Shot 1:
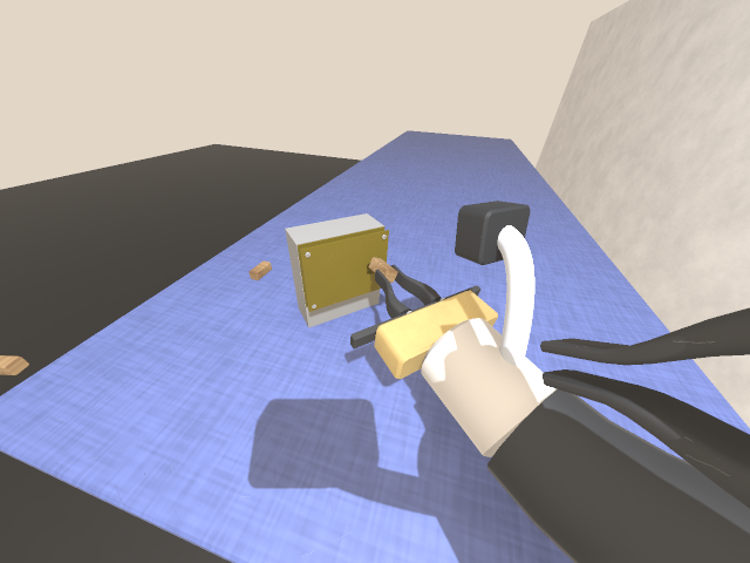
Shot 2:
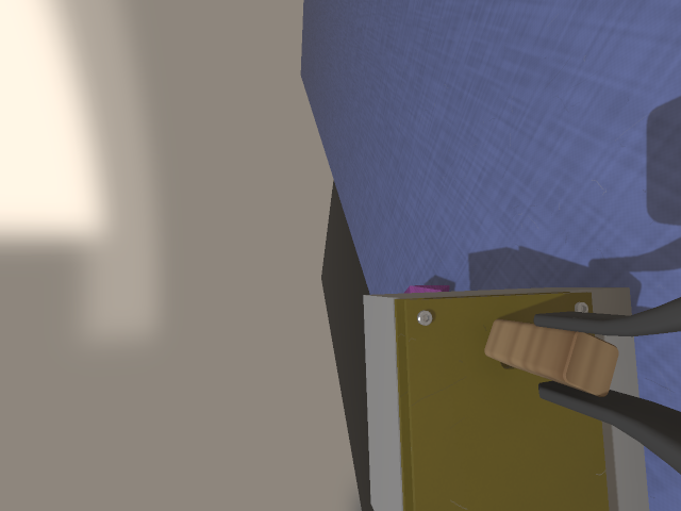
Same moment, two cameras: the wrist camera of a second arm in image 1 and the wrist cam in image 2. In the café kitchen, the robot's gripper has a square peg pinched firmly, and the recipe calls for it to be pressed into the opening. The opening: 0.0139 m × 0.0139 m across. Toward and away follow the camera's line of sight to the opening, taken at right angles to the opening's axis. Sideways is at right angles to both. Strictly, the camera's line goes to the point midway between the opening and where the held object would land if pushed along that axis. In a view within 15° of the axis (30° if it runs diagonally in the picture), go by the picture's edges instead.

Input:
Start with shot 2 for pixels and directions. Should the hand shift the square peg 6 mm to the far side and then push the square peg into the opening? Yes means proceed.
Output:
No. Swing the square peg's back end 3 degrees to the far side, pivoting on its tip. Turn it 25 degrees counterclockwise, as seen from its back end. Then make that move, and slide it straight in.
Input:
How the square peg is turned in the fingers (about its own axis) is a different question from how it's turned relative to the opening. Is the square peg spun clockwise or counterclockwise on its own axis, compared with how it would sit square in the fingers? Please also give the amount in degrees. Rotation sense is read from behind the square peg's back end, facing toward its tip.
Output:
clockwise, 25 degrees
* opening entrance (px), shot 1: (373, 267)
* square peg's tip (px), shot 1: (375, 263)
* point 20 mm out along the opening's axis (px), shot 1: (383, 278)
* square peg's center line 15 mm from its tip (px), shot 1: (383, 269)
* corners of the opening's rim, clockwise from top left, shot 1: (367, 263), (379, 260), (378, 271), (366, 275)
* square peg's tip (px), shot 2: (505, 342)
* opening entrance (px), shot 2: (518, 345)
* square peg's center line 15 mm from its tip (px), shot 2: (542, 351)
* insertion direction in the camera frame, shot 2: [-0.21, 0.07, 0.98]
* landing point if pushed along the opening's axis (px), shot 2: (502, 342)
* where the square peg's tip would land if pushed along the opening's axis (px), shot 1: (374, 262)
